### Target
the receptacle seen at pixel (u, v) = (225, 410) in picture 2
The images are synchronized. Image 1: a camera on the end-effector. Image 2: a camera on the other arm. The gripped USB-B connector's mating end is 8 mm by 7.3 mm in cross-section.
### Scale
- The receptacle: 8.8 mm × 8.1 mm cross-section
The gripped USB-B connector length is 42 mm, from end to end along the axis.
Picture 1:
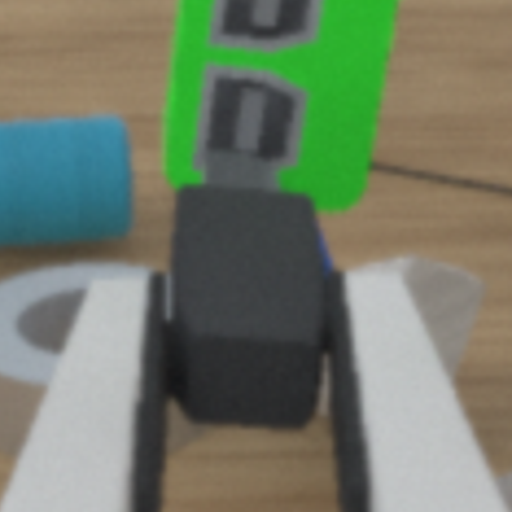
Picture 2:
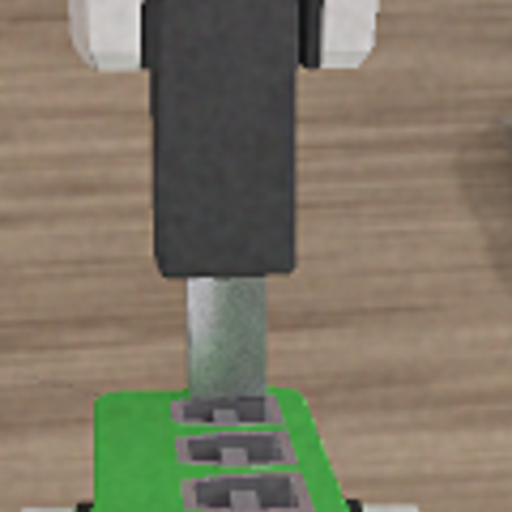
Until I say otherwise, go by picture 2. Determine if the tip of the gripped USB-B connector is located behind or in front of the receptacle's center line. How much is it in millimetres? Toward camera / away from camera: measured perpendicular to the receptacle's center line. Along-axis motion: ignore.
7.0 mm behind
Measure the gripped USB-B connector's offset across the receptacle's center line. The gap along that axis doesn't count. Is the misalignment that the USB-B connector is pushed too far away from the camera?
Yes
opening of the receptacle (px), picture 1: (250, 123)
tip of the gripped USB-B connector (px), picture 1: (237, 189)
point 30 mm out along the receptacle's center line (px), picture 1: (262, 243)
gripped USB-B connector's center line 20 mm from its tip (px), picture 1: (243, 271)
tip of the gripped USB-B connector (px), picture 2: (225, 390)
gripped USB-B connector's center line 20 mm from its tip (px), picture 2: (223, 182)
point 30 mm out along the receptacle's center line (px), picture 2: (222, 82)
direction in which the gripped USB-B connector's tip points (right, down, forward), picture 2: [0.02, 0.94, 0.34]
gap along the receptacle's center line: 0.1 mm
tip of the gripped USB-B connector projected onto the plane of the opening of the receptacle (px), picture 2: (225, 391)
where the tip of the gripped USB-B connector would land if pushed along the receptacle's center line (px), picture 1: (236, 189)
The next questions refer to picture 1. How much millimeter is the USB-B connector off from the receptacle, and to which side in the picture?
1.9 mm to the left
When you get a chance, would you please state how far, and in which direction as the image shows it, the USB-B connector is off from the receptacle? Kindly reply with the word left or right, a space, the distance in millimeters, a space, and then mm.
left 1.9 mm
